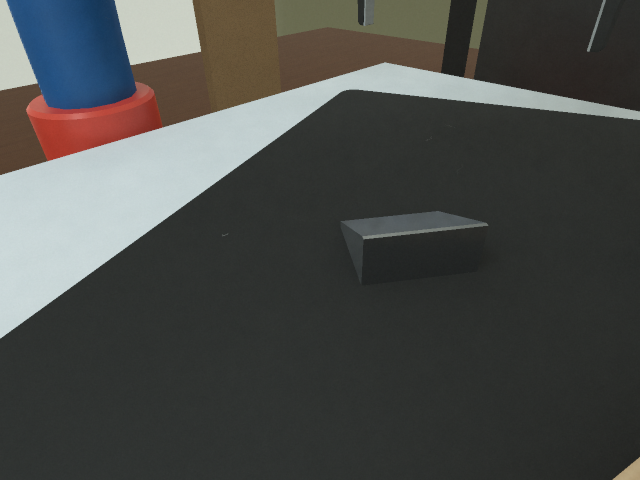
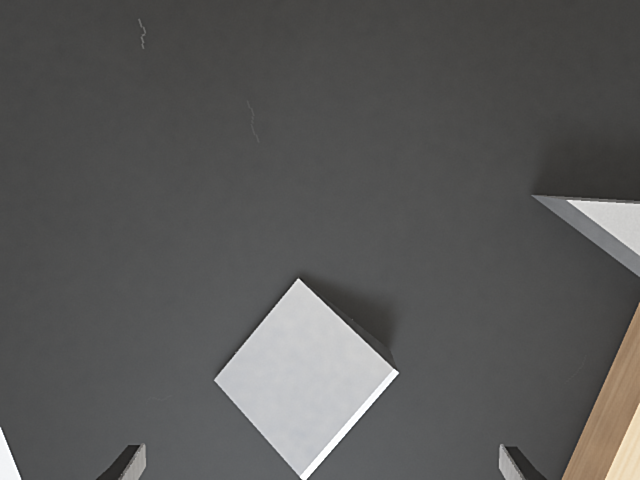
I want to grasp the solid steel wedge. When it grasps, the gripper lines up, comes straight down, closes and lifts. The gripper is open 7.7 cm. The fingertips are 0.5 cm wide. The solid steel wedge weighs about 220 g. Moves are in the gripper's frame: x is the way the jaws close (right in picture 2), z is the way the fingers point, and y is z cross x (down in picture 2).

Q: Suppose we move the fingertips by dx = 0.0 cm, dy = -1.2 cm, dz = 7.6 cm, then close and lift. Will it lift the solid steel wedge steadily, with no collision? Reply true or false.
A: false
